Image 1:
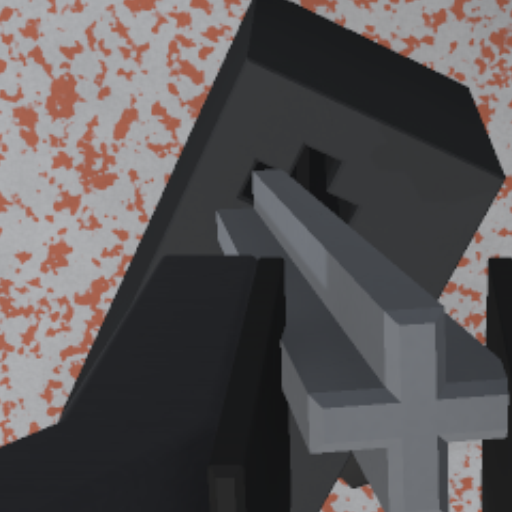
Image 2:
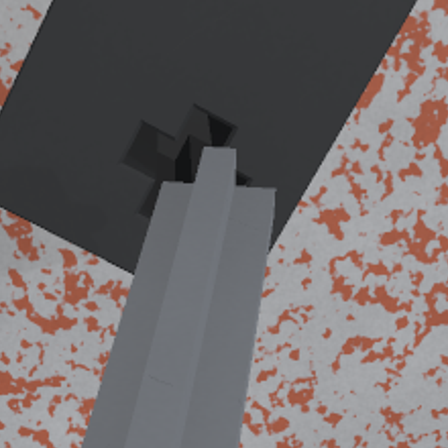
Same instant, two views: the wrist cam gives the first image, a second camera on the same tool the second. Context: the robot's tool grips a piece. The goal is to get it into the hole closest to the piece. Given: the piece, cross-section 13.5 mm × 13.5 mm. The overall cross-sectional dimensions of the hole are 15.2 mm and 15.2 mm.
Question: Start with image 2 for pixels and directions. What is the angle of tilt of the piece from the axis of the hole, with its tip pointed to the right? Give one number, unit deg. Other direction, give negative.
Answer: 7
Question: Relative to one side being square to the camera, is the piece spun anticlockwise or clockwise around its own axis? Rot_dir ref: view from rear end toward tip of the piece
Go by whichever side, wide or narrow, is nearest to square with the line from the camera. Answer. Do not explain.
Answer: Anticlockwise
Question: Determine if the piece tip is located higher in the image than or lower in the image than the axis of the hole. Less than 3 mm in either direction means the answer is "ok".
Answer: ok
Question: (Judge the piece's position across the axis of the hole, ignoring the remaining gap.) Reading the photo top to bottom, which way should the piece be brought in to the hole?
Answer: Toward the top
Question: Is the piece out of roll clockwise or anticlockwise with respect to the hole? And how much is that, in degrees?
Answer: Anticlockwise, 27°
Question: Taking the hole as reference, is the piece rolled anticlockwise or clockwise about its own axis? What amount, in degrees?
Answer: Anticlockwise, 27°
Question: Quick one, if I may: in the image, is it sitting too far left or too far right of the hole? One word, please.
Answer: right
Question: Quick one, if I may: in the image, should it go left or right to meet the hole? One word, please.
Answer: left
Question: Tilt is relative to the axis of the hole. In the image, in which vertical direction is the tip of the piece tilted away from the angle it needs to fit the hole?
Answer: Up
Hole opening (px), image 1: (300, 201)
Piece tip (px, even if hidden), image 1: (268, 221)
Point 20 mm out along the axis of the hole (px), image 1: (299, 258)
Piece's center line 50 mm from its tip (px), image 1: (319, 287)
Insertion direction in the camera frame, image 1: [-0.06, -0.40, 0.91]
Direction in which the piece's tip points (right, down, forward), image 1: [-0.18, -0.17, 0.97]
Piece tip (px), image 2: (219, 196)
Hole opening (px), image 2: (185, 172)
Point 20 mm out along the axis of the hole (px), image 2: (186, 211)
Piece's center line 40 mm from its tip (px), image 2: (175, 387)
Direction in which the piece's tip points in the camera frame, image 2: [0.16, -0.60, 0.78]
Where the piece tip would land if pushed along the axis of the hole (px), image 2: (216, 179)
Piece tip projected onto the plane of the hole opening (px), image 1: (270, 196)
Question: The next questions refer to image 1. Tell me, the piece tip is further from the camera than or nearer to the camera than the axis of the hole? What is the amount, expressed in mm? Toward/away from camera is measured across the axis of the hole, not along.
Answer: Nearer, 0.5 mm
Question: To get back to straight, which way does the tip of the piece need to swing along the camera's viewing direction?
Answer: Toward the camera
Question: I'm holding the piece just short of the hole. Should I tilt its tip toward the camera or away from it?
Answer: Toward the camera.
